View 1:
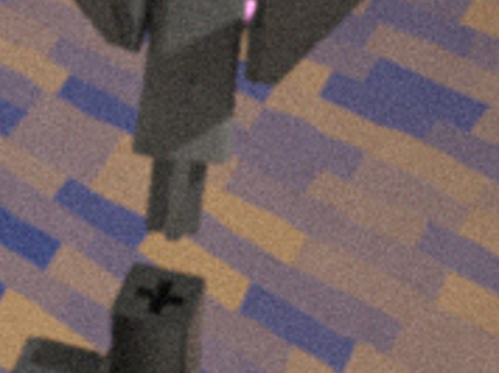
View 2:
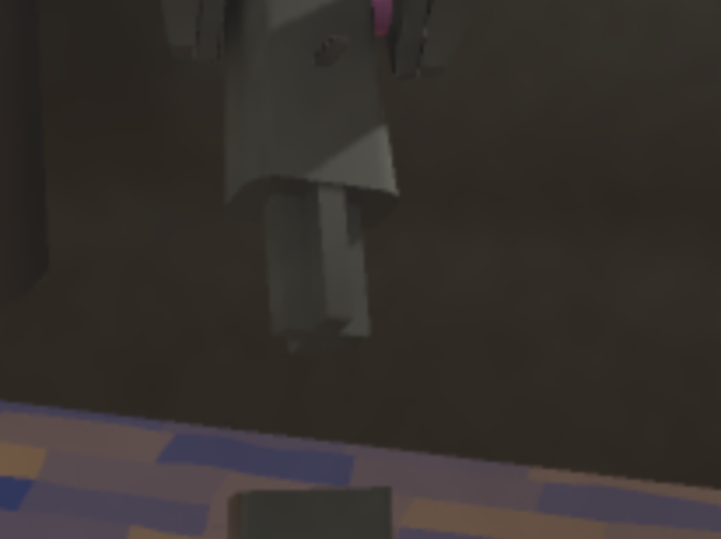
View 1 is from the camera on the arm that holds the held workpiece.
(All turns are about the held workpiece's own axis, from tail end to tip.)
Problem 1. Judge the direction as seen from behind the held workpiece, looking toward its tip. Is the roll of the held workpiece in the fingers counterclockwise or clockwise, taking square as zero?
counterclockwise
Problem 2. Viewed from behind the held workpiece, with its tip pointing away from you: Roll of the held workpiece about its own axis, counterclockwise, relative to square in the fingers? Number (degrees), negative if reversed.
16
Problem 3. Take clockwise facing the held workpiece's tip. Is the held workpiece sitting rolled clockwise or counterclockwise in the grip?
clockwise
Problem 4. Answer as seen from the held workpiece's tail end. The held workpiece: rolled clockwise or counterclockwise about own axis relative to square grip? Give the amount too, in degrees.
counterclockwise, 16 degrees
